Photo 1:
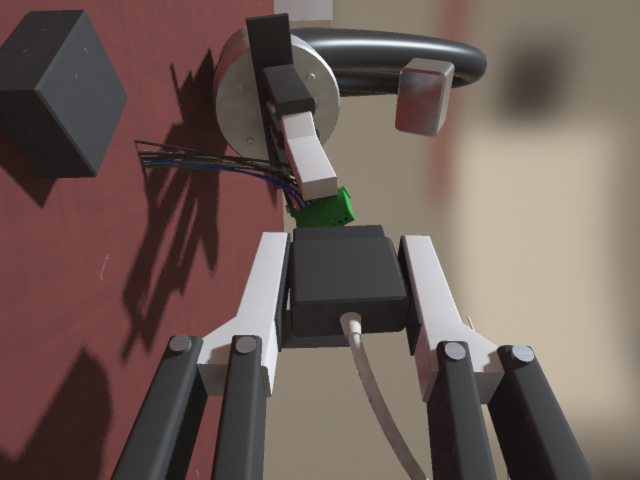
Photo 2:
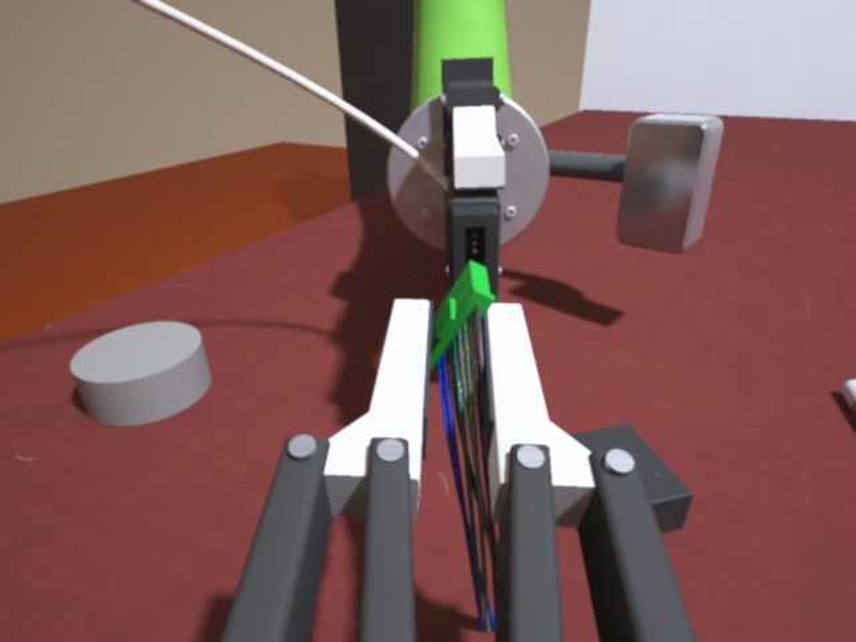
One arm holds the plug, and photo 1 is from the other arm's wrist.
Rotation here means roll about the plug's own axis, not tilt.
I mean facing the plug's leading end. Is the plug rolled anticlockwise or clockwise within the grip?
anticlockwise
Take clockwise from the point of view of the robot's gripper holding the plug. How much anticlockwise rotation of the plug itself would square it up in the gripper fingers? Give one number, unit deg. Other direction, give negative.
26
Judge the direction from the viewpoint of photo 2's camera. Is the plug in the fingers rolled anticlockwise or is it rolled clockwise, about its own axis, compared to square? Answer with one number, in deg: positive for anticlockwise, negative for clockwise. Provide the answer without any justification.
-26
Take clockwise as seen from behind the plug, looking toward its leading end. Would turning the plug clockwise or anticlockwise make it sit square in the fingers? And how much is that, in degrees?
anticlockwise, 26 degrees
